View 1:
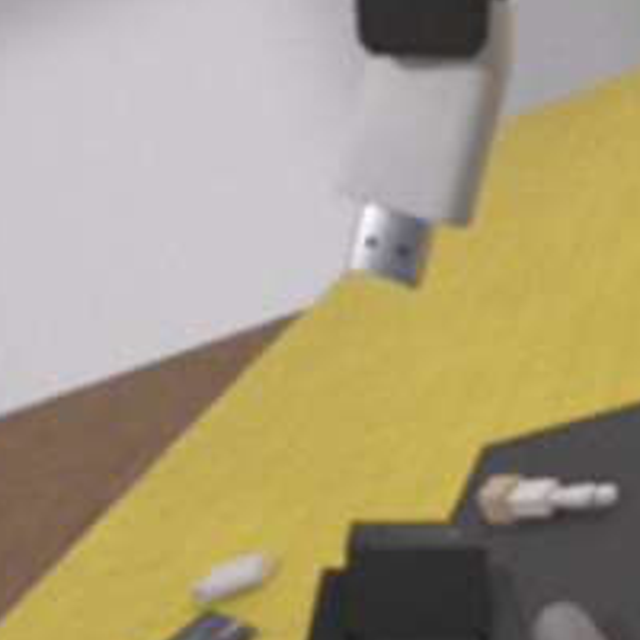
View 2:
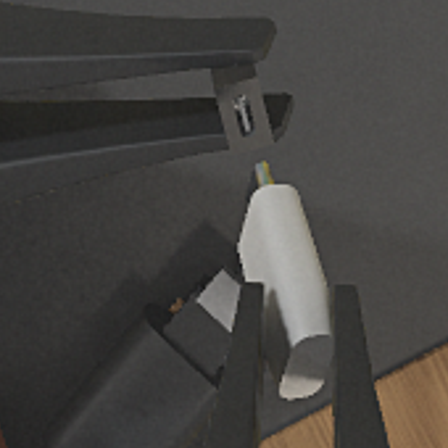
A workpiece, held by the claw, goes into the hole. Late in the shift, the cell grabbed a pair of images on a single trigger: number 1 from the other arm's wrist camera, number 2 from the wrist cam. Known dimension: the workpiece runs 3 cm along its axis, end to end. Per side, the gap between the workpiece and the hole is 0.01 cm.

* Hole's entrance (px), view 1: (415, 532)
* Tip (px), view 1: (382, 279)
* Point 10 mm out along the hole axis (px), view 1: (415, 429)
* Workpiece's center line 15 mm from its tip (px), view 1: (420, 135)
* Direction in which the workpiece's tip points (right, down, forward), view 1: [-0.26, 0.96, -0.10]
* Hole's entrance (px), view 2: (244, 116)
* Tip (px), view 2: (256, 181)
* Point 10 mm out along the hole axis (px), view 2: (250, 147)
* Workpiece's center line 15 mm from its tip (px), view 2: (279, 265)
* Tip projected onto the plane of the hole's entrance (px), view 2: (240, 100)
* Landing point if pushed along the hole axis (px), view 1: (382, 532)
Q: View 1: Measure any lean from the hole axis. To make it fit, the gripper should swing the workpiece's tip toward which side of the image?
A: Right
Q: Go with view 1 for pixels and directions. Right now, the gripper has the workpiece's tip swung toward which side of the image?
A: Left
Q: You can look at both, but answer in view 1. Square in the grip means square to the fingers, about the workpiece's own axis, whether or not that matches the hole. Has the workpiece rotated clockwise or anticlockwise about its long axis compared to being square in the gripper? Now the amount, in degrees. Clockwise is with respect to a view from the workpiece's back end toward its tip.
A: 12° clockwise
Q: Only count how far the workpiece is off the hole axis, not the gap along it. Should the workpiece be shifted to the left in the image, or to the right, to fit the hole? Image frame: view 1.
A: It should be shifted to the right.
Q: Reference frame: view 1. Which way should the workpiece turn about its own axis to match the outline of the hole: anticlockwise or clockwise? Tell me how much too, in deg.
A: 22° anticlockwise
